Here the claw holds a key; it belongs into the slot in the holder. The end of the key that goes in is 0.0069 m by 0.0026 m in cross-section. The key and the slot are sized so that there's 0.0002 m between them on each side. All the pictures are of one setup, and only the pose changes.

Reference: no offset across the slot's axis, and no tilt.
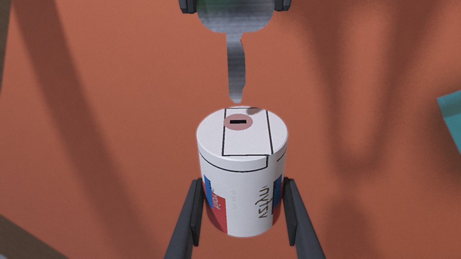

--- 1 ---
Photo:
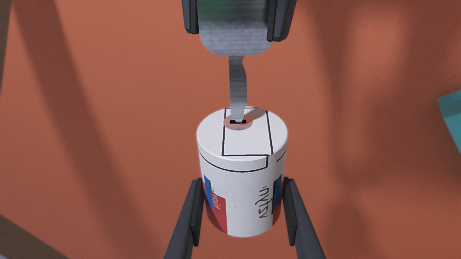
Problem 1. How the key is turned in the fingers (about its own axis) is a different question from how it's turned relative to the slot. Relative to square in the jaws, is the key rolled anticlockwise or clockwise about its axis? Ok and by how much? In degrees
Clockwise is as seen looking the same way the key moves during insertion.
anticlockwise, 20 deg
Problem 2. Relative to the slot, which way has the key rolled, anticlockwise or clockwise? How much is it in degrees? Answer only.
0 deg
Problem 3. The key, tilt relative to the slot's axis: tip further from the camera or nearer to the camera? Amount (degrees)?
nearer, 1 deg
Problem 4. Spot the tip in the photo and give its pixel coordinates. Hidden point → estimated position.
[239, 120]
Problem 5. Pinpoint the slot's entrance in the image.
[238, 121]
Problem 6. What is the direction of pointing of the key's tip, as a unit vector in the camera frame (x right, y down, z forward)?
[0.03, 0.82, 0.57]
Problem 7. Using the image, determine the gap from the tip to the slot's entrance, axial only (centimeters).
0.25 cm

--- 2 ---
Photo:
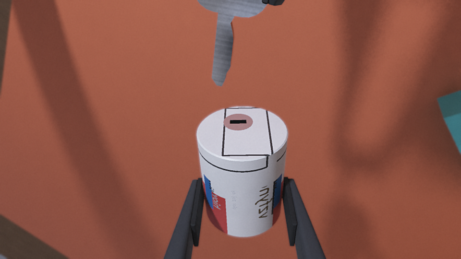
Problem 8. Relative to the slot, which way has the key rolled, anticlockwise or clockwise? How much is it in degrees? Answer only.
clockwise, 9 deg
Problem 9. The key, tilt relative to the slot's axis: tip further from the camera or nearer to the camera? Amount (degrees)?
further, 4 deg
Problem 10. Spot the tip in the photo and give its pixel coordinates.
[219, 84]
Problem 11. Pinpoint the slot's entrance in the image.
[238, 121]
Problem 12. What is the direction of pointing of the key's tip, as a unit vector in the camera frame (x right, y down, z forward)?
[-0.13, 0.76, 0.63]
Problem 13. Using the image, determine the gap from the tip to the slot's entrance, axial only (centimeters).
1.67 cm

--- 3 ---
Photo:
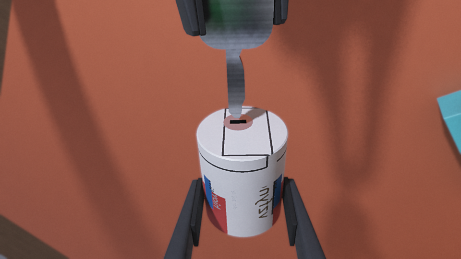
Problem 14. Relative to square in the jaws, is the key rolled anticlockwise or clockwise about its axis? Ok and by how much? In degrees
clockwise, 23 deg
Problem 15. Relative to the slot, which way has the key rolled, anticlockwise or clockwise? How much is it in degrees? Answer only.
clockwise, 1 deg
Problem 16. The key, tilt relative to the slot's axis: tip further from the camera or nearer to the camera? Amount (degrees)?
nearer, 2 deg
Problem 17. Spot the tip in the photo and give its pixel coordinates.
[237, 116]
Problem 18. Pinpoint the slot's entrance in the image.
[238, 121]
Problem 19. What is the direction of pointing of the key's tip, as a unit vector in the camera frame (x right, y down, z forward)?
[0.03, 0.83, 0.56]
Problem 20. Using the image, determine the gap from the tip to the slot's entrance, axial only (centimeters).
0.49 cm

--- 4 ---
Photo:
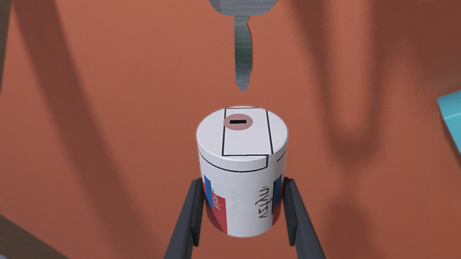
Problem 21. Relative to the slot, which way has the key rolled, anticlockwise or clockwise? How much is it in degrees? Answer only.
clockwise, 12 deg
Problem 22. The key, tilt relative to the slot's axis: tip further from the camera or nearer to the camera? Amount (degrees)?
nearer, 10 deg
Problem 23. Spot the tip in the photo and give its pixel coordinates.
[244, 89]
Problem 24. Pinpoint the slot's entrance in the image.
[238, 121]
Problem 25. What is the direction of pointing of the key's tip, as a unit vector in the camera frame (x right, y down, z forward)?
[0.03, 0.90, 0.44]
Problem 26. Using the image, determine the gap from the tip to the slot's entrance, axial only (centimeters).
1.37 cm

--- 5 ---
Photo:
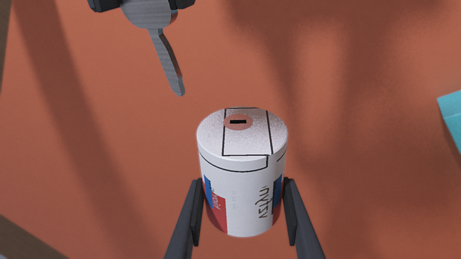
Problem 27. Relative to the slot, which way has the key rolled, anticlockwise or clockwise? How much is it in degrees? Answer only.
clockwise, 33 deg
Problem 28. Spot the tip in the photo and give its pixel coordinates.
[181, 94]
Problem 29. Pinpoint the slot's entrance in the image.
[238, 121]
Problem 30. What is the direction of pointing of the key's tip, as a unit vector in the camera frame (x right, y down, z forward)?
[0.23, 0.78, 0.58]
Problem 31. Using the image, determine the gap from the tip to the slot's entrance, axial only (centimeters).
1.23 cm

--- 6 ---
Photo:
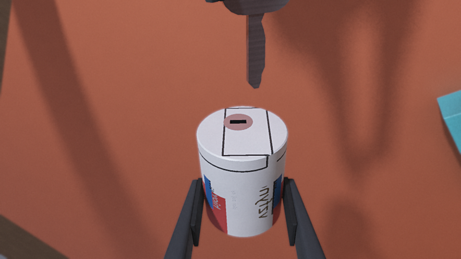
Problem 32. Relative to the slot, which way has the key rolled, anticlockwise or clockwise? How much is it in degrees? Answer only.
anticlockwise, 18 deg
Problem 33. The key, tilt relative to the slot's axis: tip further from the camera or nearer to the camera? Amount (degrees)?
0 deg
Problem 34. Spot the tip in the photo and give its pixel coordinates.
[255, 87]
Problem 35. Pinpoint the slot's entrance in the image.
[238, 121]
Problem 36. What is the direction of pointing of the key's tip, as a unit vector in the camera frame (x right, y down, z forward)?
[0.03, 0.81, 0.59]
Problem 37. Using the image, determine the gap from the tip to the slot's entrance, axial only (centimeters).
1.61 cm
